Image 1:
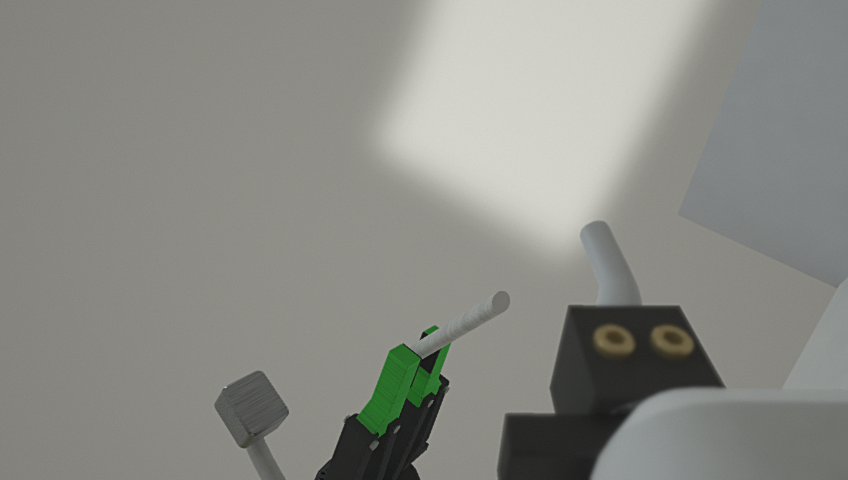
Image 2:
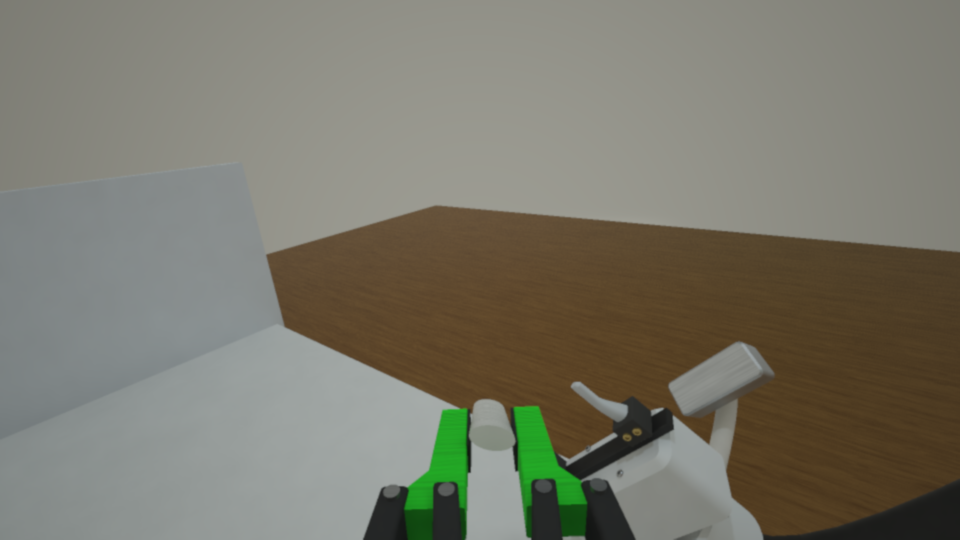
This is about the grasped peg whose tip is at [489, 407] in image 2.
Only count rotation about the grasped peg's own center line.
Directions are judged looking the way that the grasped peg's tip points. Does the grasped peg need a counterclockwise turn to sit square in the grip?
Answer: yes
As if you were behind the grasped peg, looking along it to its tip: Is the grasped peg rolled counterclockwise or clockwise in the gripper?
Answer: clockwise
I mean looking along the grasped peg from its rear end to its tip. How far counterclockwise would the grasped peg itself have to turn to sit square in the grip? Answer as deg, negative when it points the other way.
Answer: 10
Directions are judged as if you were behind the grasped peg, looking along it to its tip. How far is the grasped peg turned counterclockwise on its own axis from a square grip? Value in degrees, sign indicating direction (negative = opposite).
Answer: -10
